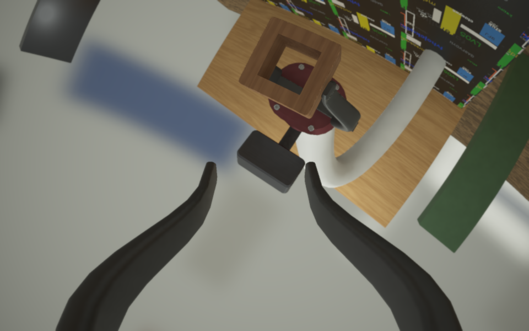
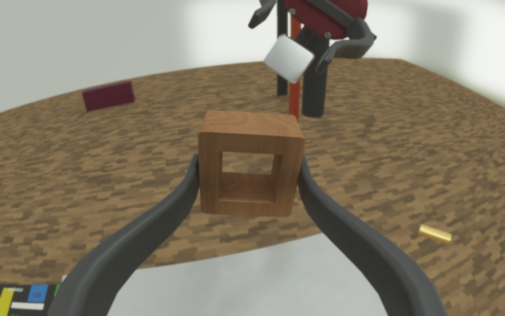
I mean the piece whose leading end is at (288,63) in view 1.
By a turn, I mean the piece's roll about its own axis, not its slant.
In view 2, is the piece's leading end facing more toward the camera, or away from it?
Away

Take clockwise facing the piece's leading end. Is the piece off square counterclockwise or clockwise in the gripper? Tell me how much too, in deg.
Counterclockwise, 4°

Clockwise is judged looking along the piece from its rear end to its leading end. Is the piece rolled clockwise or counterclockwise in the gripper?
Clockwise
